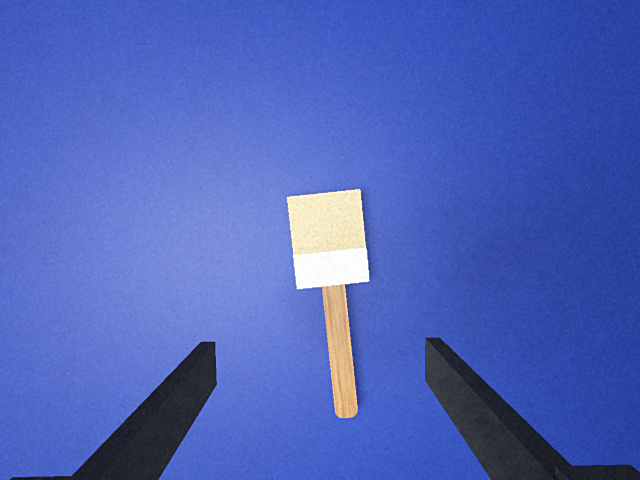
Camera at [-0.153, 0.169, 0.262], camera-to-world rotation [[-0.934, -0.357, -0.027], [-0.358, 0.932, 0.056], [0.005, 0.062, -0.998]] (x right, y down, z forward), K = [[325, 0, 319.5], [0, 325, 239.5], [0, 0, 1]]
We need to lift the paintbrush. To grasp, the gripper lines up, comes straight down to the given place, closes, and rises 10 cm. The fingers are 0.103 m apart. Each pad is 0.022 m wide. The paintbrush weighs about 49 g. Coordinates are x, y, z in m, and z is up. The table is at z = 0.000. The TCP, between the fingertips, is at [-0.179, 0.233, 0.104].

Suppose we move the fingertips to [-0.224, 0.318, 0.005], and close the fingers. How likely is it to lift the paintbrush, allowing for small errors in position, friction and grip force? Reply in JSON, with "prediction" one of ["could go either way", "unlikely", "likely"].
{"prediction": "could go either way"}

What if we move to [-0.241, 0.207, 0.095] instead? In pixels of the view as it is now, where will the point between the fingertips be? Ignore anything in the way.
[447, 348]

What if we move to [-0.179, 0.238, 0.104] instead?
[316, 369]
